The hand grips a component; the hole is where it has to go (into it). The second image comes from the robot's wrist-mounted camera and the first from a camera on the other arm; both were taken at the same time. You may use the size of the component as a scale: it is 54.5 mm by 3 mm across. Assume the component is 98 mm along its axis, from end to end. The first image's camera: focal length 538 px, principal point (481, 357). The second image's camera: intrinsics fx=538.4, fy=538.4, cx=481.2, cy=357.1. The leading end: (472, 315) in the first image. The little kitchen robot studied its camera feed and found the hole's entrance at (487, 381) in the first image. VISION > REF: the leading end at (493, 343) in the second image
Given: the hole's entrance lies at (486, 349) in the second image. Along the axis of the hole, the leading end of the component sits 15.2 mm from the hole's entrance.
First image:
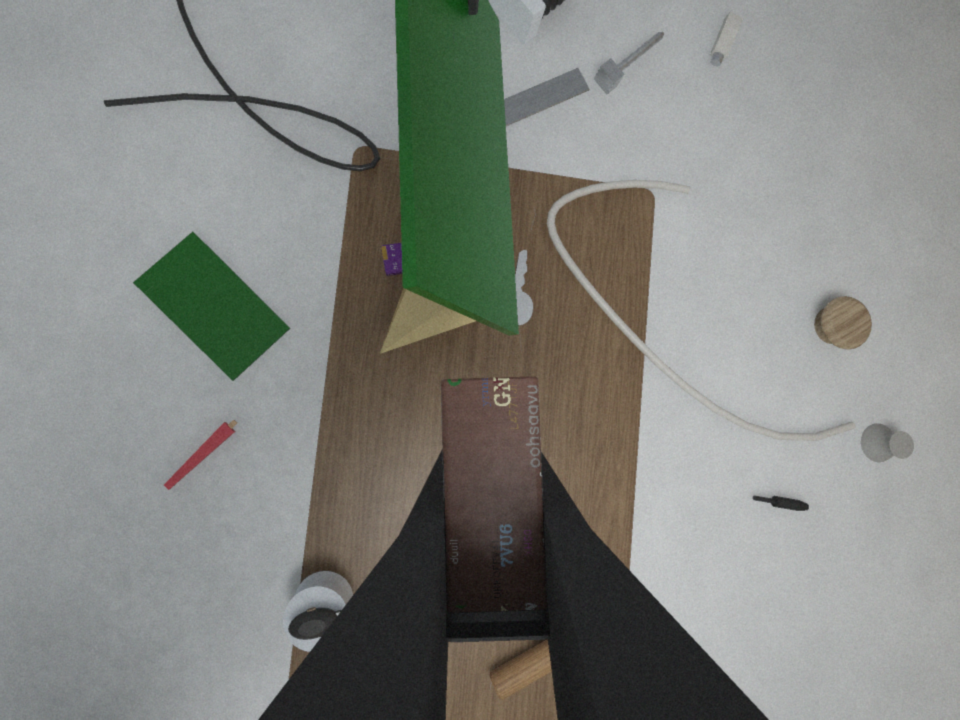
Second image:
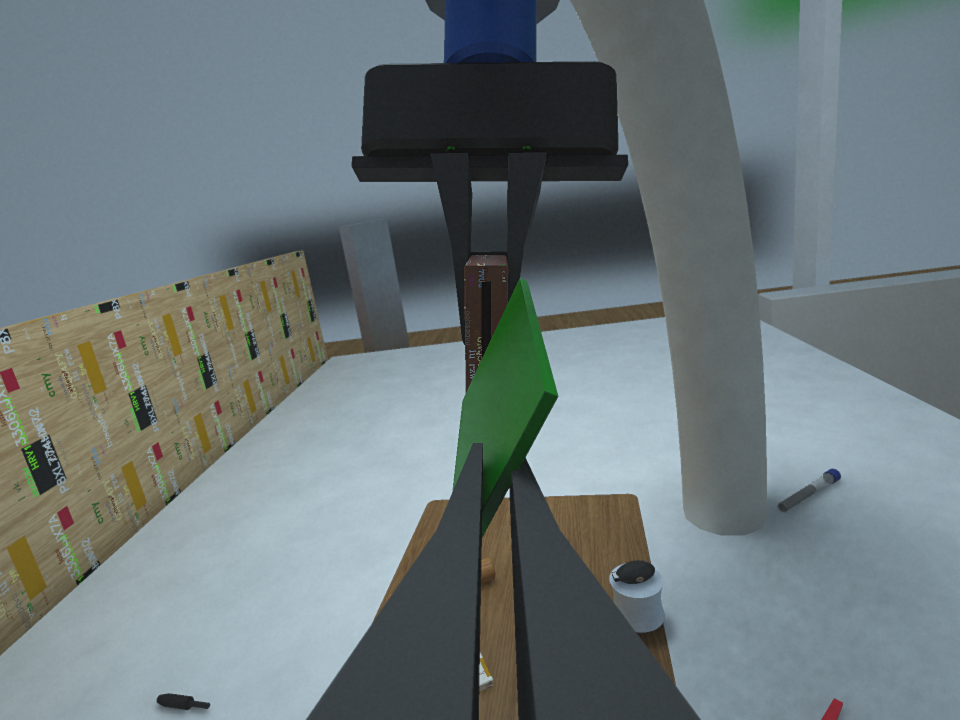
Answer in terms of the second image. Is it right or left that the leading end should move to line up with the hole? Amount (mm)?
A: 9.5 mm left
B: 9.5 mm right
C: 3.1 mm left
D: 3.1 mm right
C
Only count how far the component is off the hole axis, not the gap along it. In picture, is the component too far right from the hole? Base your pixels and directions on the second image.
Yes
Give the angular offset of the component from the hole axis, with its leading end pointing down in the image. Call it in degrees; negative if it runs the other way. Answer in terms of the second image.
-5.3
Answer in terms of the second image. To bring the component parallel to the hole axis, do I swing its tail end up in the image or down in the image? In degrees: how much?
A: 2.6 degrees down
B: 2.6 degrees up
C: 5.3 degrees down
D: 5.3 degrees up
D
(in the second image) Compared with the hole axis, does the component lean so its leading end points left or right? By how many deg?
1.1 degrees left
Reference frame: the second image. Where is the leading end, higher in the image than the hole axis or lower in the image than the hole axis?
higher
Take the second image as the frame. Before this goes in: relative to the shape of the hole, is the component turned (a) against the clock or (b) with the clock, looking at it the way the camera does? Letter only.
b
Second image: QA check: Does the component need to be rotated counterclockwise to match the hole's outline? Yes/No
Yes
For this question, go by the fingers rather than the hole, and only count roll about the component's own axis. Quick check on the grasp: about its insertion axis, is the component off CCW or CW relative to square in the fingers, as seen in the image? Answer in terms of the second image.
CW
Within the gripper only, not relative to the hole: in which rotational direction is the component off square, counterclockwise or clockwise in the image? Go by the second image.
Clockwise
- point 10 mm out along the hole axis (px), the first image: (486, 340)
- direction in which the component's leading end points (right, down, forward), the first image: [0.05, 0.99, -0.16]
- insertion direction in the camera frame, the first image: [0.03, 1.00, -0.07]
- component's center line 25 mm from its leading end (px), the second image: (493, 368)
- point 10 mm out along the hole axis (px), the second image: (485, 355)
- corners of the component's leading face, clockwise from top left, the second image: (519, 277), (527, 280), (469, 403), (462, 400)
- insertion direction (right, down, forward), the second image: [0.03, -0.28, 0.96]
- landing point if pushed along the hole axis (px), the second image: (493, 333)
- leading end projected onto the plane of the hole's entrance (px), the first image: (474, 381)
